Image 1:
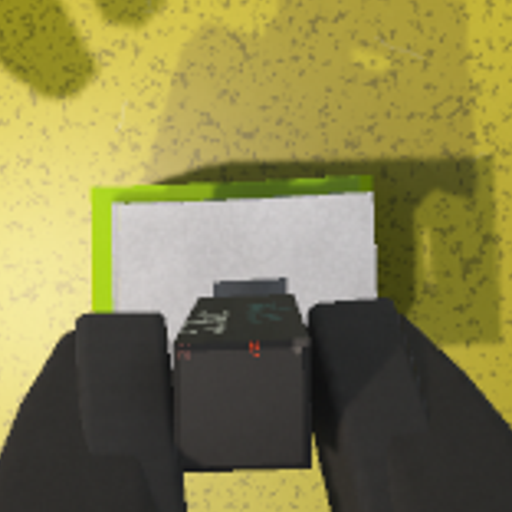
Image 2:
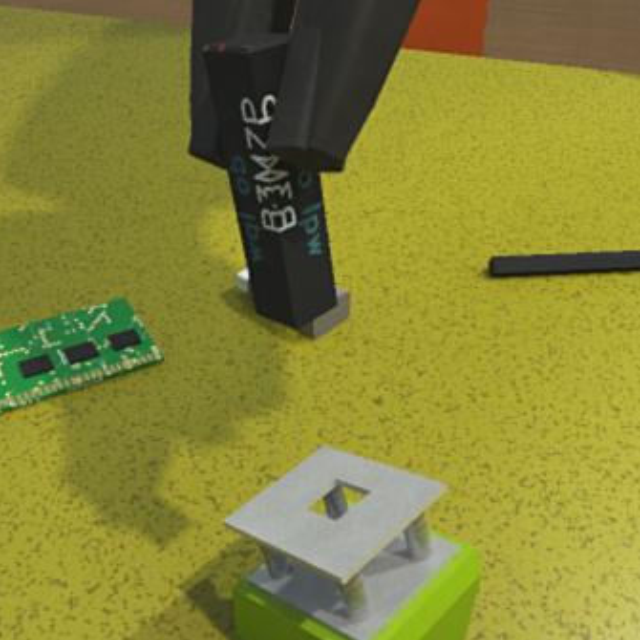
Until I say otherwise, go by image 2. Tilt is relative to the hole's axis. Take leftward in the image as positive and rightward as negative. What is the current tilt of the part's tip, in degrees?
6°
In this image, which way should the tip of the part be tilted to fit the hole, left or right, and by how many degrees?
Right, 6 degrees
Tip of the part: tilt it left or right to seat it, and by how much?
Right by 6°
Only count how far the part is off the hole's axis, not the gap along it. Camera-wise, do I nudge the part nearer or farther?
farther
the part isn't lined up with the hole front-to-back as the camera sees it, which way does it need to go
back, away from the camera
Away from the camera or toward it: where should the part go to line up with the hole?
Away from it
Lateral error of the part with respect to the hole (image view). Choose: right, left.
Right
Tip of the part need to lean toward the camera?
Yes
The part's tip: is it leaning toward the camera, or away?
away
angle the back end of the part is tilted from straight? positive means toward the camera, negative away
+8°
